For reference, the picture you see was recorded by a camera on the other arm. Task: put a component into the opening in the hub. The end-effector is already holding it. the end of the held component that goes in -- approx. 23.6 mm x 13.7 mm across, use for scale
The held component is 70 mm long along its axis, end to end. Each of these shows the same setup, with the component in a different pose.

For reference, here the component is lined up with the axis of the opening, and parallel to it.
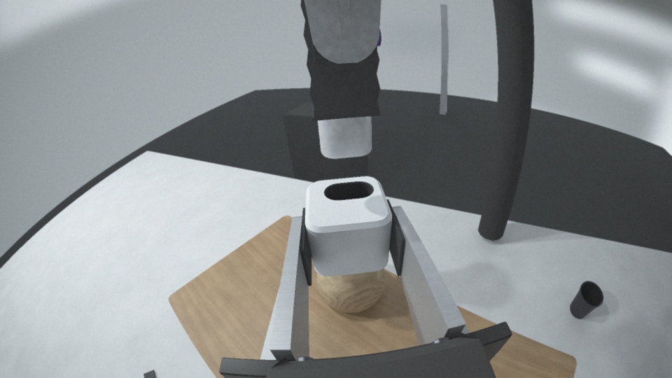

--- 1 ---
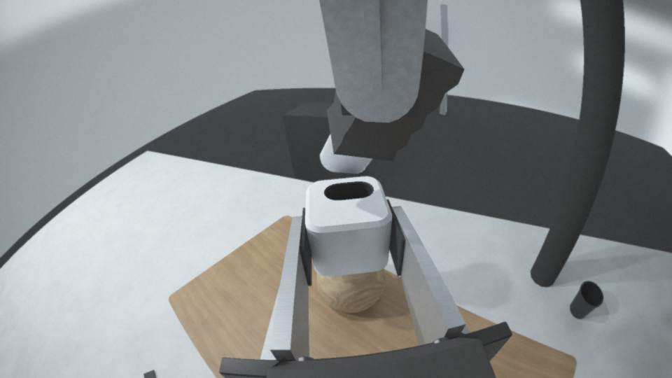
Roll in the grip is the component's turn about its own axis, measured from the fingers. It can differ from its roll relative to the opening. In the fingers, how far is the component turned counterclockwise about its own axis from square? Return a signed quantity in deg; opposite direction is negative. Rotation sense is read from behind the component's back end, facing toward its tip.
+31
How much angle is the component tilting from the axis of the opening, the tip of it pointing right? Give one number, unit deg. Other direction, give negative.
-24
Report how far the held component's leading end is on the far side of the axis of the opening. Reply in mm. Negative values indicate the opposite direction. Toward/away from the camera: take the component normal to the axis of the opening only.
+2.0
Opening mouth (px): (348, 190)
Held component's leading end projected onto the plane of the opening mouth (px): (344, 188)
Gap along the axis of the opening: 15.6 mm

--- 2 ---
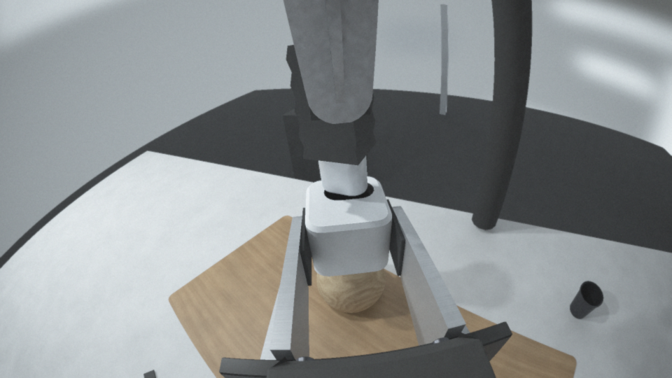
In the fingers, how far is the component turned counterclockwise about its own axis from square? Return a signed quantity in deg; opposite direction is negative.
-29
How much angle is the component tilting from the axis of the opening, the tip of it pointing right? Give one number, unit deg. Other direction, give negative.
+2
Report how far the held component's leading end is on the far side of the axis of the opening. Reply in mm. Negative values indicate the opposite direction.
-0.2
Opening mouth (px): (348, 190)
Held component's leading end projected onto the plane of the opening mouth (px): (345, 190)
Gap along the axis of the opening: 2.4 mm

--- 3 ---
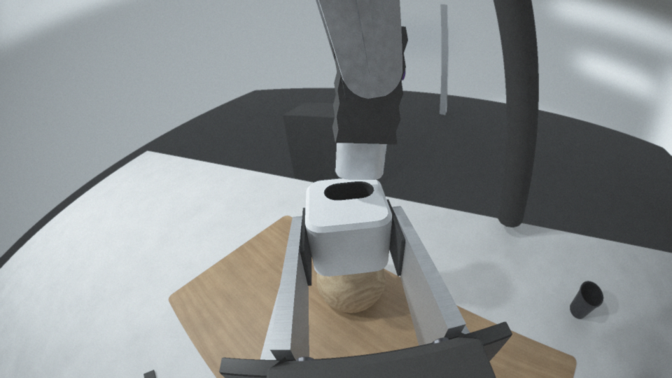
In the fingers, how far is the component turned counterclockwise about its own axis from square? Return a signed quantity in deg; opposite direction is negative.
0
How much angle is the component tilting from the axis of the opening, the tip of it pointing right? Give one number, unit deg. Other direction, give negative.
-6
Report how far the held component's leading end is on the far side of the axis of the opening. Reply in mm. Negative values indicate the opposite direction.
+1.8
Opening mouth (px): (348, 190)
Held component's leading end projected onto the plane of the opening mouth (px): (359, 187)
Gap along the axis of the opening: 8.4 mm

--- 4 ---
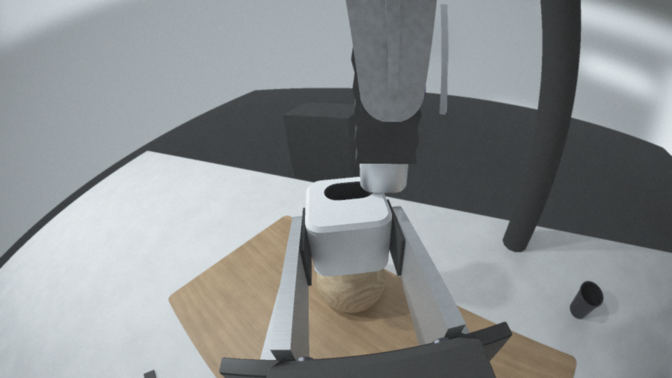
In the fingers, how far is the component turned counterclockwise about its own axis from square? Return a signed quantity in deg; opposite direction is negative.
0
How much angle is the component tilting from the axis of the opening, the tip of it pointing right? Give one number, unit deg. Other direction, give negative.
-1
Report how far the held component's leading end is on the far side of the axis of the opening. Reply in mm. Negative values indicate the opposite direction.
+2.9
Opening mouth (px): (348, 190)
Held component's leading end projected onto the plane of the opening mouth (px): (383, 186)
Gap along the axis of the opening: 1.2 mm

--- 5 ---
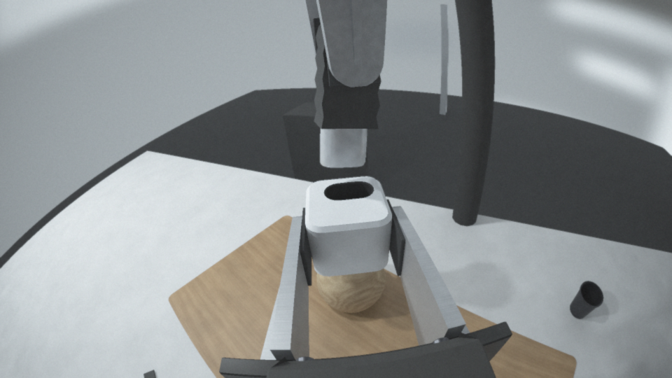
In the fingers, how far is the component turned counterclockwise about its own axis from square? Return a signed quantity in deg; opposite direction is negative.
-1
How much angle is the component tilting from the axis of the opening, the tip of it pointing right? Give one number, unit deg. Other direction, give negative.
-6
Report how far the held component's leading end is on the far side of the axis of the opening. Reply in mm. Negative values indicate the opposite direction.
+9.2
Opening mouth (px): (348, 190)
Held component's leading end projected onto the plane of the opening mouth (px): (343, 181)
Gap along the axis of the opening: 10.7 mm

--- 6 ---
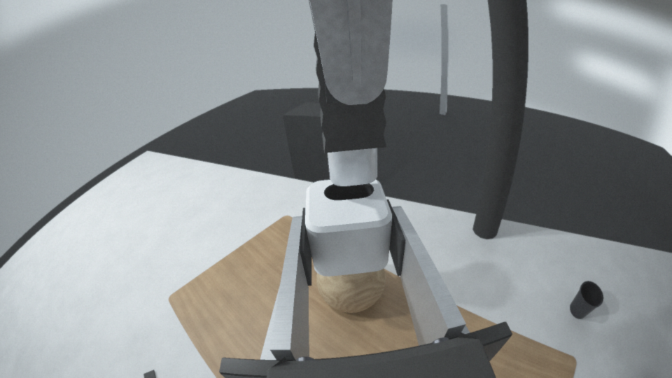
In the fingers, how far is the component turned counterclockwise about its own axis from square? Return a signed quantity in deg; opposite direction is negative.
0
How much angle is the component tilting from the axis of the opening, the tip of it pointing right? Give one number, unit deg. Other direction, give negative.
0
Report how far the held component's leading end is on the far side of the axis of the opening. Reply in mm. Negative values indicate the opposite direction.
+1.2
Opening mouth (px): (348, 190)
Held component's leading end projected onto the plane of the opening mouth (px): (354, 188)
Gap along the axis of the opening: 6.1 mm

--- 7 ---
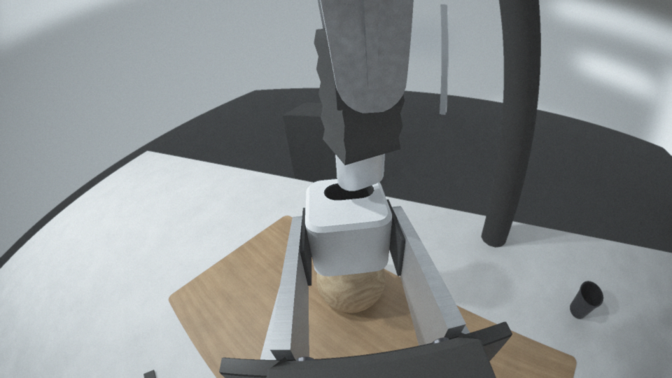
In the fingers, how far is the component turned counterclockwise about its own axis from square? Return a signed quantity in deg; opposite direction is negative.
+19
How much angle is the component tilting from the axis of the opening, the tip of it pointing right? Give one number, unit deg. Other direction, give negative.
-1
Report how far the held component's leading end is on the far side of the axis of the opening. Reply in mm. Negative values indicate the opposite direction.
-0.8
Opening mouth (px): (348, 190)
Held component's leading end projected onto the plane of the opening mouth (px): (361, 190)
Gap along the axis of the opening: 6.8 mm
